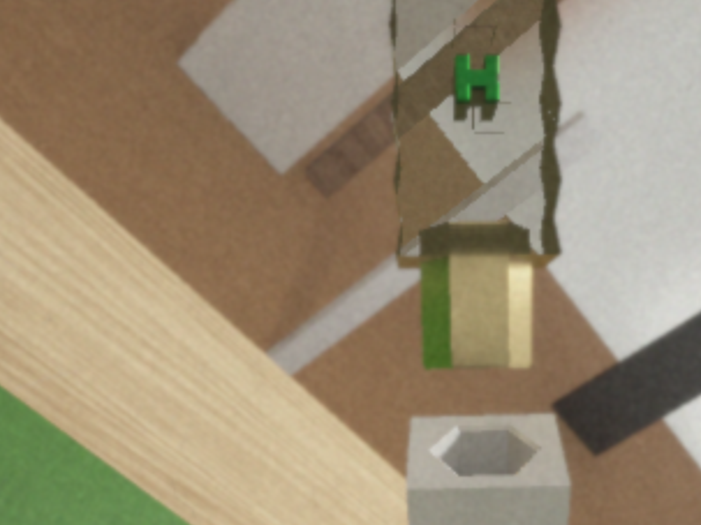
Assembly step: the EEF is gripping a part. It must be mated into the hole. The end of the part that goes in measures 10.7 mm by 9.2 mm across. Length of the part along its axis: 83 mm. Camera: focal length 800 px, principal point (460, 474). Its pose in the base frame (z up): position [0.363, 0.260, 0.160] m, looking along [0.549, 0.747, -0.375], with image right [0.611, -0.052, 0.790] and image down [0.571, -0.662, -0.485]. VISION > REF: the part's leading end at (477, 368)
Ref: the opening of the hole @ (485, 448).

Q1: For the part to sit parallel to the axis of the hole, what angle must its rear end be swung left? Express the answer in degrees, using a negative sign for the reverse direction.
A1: 0
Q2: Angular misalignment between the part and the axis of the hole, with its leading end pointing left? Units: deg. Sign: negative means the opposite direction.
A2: 0
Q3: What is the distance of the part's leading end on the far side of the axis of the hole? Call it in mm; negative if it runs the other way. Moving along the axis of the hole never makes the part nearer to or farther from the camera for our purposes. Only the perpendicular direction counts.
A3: -1.6
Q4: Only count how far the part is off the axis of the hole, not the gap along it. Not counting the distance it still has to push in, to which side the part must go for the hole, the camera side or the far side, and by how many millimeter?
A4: To the far side, 1.6 mm.
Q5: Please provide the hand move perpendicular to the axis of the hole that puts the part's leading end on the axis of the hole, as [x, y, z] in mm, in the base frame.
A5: [0.7, 1.6, 0.5]
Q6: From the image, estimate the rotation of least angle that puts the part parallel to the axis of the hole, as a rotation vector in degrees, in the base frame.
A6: [15, -1, 20]
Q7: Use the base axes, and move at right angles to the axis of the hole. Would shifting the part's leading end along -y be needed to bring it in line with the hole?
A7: No
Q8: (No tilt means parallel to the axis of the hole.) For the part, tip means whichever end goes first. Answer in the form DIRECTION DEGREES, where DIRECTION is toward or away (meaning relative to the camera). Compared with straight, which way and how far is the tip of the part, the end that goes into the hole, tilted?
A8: toward 25
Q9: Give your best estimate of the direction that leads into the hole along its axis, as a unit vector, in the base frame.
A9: [0.79, -0.15, -0.59]
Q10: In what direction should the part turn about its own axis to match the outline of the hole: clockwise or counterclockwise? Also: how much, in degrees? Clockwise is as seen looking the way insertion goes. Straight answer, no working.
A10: 3° clockwise
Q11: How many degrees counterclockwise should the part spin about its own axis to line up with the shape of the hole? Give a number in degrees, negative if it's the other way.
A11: -3
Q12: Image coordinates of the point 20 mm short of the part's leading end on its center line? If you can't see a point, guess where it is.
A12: (473, 155)
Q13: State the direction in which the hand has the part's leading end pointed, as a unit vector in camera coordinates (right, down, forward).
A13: [0.02, 0.99, 0.13]
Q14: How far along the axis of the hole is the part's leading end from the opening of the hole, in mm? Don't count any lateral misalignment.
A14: 10.2 mm
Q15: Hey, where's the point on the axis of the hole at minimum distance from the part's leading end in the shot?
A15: (484, 361)
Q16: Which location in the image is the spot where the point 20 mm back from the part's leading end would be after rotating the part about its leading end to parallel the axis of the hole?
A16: (474, 152)
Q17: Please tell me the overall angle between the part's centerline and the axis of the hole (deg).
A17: 25
